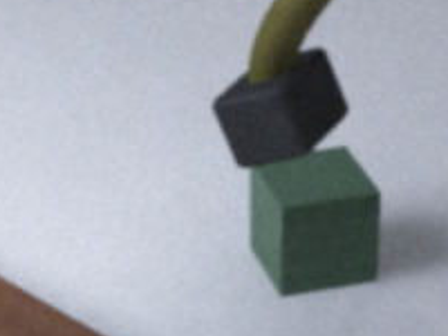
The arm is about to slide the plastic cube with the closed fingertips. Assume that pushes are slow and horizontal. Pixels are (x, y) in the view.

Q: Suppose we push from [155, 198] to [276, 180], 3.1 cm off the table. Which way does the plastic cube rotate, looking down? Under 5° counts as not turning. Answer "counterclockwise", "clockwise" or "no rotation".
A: clockwise
